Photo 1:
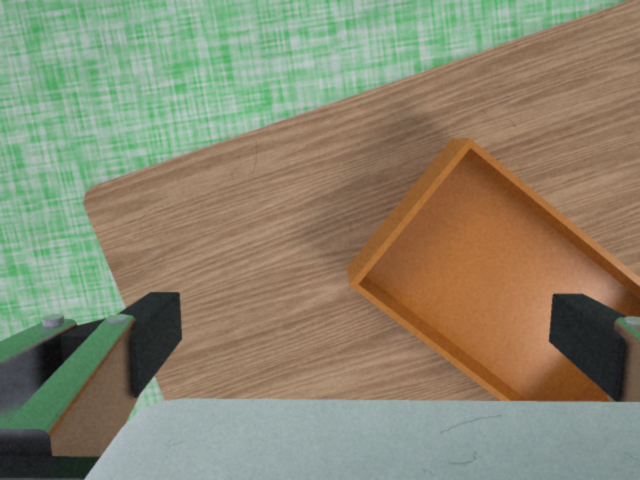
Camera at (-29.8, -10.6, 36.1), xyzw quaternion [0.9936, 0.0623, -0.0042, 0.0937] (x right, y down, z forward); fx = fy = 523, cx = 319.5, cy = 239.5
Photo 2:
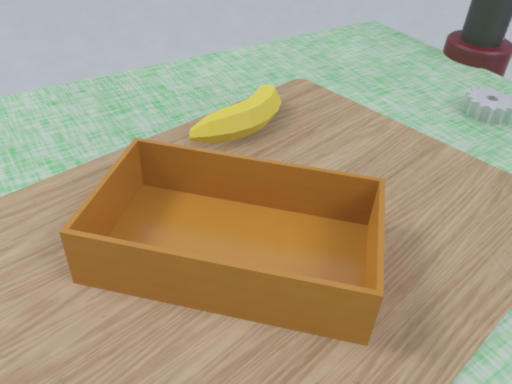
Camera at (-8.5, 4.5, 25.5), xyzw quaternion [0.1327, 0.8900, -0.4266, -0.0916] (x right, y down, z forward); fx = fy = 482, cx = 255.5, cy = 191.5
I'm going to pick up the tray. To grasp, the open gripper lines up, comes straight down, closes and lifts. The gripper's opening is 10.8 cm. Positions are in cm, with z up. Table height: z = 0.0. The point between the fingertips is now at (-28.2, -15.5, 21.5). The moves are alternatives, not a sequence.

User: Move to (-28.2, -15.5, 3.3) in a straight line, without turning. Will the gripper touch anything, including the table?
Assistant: No.

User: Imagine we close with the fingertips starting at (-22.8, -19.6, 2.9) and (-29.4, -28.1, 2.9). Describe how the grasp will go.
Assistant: It's held firmly, and lifts cleanly.

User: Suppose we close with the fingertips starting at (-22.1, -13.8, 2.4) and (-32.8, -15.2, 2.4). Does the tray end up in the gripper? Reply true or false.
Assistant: true

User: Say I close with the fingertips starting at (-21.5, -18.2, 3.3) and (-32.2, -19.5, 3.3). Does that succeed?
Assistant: Yes.

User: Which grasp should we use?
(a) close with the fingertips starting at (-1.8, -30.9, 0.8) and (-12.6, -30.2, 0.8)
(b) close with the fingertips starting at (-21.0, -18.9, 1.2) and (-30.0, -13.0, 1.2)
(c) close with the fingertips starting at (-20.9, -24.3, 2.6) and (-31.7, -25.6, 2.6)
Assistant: (b)
